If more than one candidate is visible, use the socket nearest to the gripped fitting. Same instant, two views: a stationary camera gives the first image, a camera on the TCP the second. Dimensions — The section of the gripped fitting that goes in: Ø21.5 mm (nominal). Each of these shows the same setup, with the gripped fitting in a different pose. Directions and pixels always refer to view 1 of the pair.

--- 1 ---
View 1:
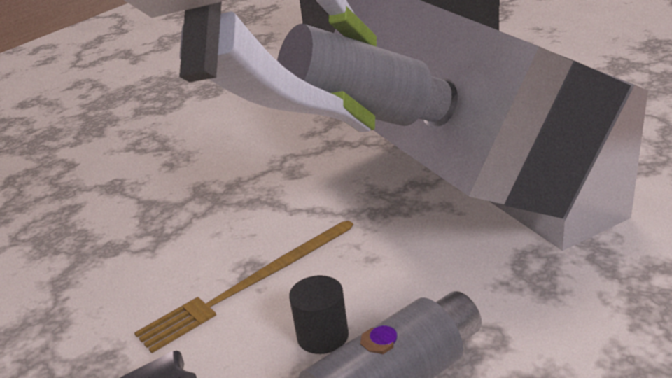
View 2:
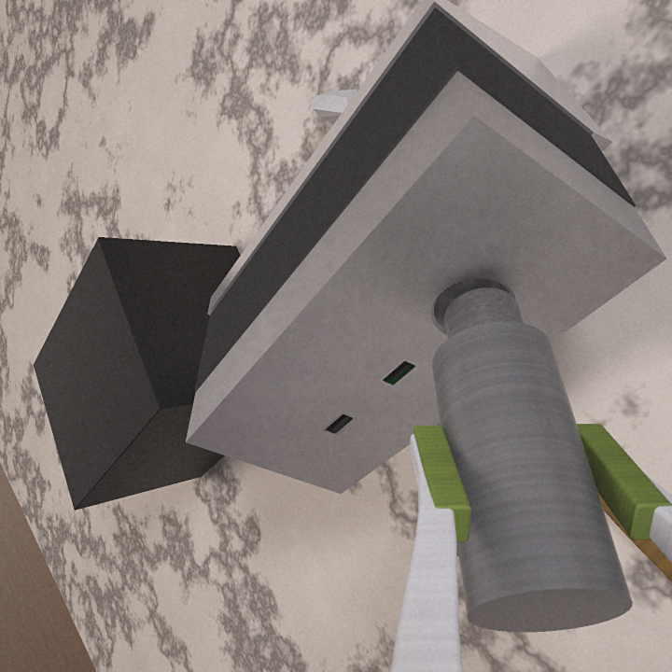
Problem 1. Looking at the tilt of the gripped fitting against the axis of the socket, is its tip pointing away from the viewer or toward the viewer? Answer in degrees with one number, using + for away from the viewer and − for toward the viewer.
-3.4
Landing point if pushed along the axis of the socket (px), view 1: (443, 103)
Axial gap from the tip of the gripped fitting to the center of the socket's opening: 4.3 mm

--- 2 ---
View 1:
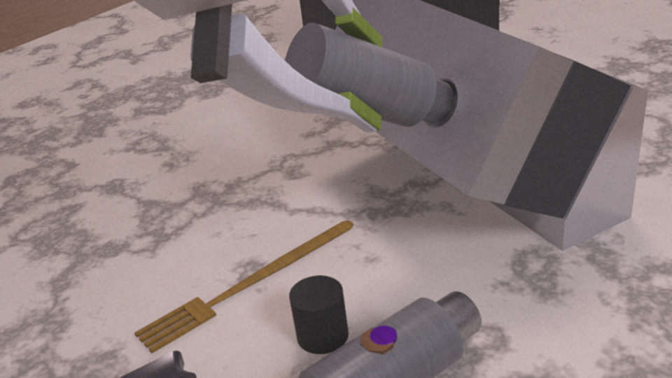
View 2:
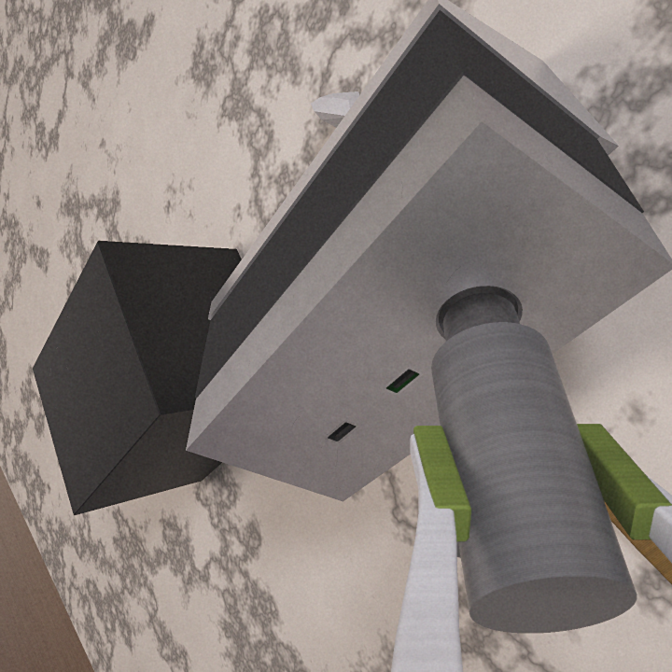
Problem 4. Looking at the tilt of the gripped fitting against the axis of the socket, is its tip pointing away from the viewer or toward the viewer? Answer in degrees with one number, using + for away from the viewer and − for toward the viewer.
0.0
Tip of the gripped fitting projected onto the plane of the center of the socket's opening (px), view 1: (439, 103)
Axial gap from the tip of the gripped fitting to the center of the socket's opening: 0.2 mm
